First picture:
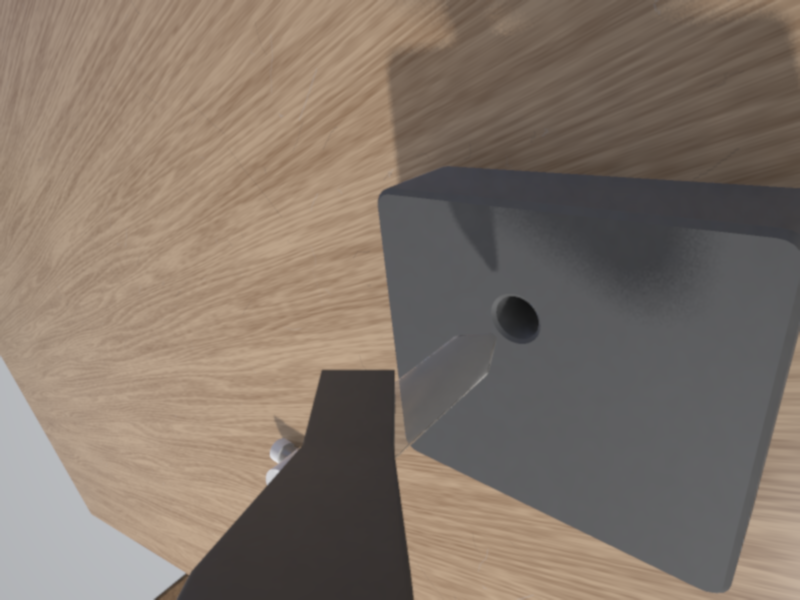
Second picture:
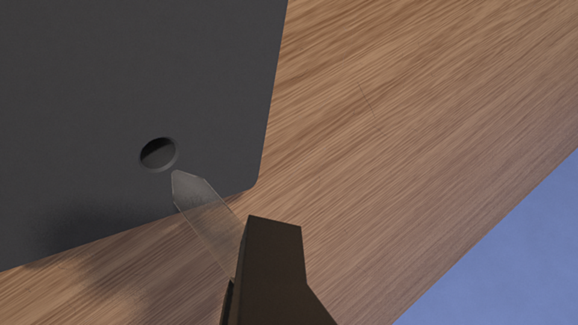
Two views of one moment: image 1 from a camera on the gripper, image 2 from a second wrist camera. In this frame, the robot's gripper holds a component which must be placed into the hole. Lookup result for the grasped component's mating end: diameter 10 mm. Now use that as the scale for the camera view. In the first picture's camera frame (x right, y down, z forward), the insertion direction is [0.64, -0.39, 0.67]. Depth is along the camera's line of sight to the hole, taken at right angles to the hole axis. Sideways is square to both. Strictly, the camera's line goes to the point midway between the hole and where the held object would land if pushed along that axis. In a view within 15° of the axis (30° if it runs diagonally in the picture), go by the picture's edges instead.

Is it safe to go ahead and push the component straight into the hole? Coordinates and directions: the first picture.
Yes. It's lined up and straight, so guide it straight in.

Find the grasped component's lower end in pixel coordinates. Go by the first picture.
[491, 337]

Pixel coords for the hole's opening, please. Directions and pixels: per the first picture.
[515, 319]

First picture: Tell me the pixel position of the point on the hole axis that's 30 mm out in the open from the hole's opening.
[436, 386]

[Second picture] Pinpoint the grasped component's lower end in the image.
[175, 173]

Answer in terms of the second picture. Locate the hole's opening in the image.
[159, 155]

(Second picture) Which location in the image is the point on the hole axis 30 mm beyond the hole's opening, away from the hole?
[210, 219]

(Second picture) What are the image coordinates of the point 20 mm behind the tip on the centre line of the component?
[211, 218]

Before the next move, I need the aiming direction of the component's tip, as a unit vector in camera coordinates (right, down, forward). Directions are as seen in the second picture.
[-0.61, -0.54, 0.58]

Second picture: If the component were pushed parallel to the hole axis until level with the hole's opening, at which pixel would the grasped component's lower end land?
[160, 154]

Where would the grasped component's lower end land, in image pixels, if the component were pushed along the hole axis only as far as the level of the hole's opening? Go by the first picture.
[514, 318]
